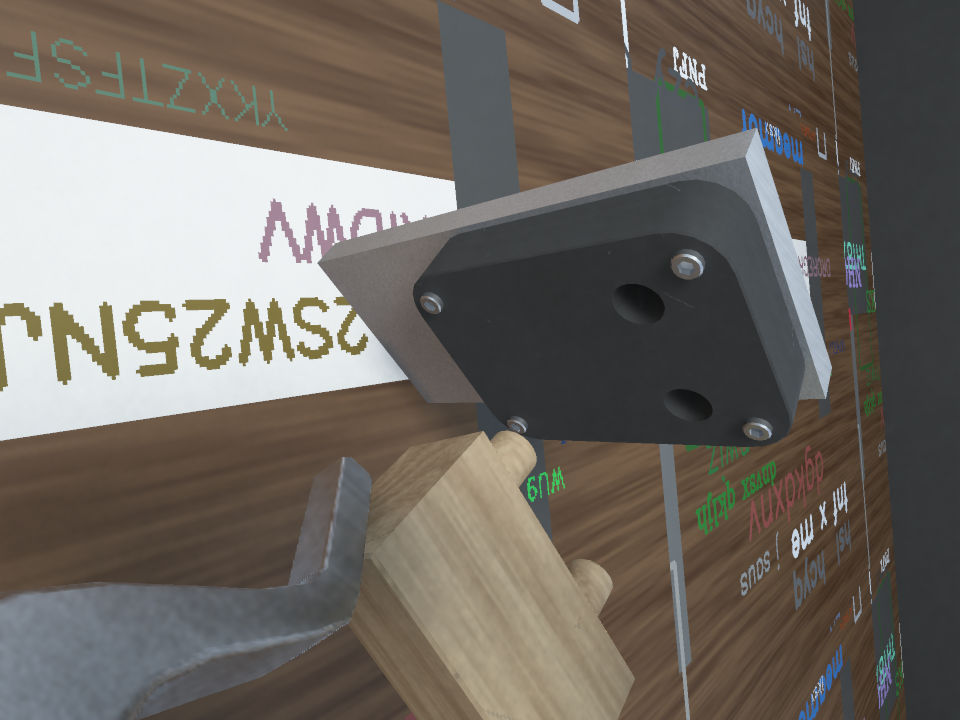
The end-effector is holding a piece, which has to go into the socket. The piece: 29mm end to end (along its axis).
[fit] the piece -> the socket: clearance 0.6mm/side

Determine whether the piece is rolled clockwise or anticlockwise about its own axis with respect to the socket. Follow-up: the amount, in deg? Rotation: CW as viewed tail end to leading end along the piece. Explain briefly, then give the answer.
Across its leading end, its midline runs from (504, 429) to (602, 591)
Matched to the socket, that would run from (519, 427) to (587, 589)
So it's rolled about 10° anticlockwise
So: 10° anticlockwise
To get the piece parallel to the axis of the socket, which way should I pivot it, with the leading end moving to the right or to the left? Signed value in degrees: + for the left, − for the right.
7
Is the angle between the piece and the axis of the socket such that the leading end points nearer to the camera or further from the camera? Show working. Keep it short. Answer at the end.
If it were straight, the piece would be seen about 65° from end-on
It's seen about 52° from end-on
Its tail end leans 65 - 52 = 13° nearer to the camera, so its leading end points further from the camera
So: further
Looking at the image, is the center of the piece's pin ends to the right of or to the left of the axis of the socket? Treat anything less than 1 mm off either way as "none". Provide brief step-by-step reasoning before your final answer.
Leading end at (555, 513), socket at (664, 357)
Gap along the axis ≈ 28.9 mm
Pushed straight in, it lands at (622, 362)
Its miss has a component of 36.2 px to the left
Scale that way ≈ 6.56 px/mm
Offset = 36.2 / 6.56 = 5.5 mm
So: left
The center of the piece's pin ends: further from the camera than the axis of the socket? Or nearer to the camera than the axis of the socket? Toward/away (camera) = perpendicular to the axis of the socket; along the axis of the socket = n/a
further
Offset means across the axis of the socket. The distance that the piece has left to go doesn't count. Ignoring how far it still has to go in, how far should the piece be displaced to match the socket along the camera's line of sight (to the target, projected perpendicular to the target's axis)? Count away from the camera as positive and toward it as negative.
-4.7 mm
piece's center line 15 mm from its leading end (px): (500, 595)
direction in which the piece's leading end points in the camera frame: [0.52, -0.50, 0.69]
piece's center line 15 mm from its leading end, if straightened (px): (509, 614)
